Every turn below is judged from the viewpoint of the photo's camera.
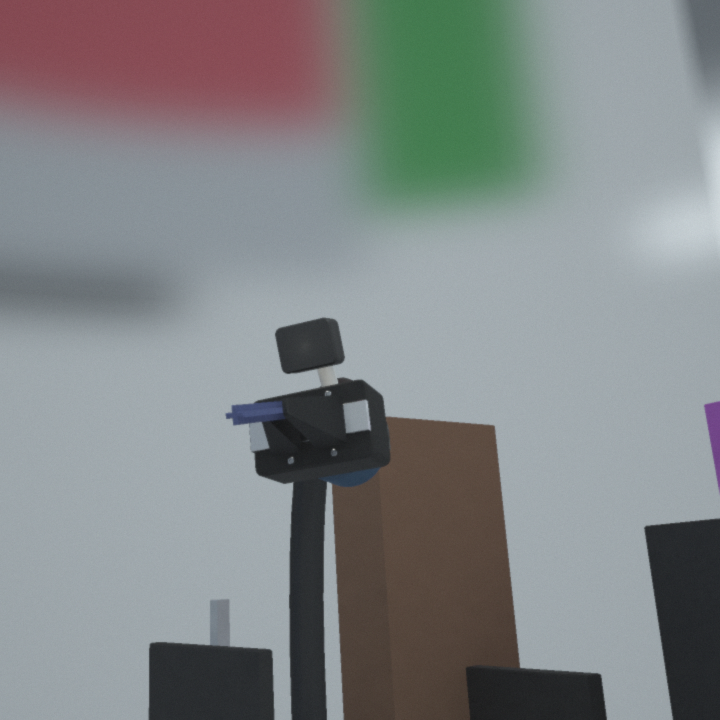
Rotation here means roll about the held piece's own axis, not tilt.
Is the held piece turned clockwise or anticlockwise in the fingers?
Clockwise
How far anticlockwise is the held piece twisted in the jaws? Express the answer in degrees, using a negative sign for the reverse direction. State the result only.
-5
